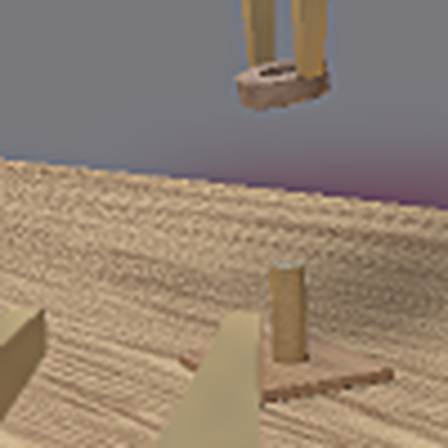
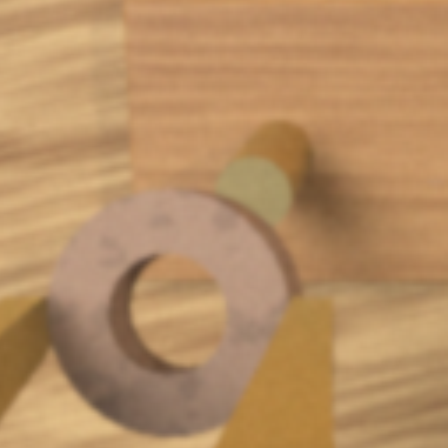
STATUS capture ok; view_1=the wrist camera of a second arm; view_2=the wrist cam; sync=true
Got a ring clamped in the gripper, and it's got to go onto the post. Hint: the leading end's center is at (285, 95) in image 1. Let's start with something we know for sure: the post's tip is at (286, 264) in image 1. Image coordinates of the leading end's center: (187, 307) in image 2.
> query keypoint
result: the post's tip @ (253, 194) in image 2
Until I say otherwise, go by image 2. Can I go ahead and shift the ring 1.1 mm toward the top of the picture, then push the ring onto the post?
Not yet. Swing the ring's rear end 5 degrees to the right and 12 degrees toward the bottom of the picture, pivoting on its leading end. Then make that move, and slide it straight on.
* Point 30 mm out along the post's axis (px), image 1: (282, 139)
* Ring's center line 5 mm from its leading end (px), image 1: (281, 75)
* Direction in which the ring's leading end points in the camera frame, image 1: [0.16, 0.92, 0.37]
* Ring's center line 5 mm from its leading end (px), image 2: (171, 312)
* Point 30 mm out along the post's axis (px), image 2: (208, 265)
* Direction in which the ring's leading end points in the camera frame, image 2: [0.12, -0.05, 0.99]
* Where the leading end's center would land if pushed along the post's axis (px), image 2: (252, 203)
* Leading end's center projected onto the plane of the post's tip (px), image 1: (291, 264)
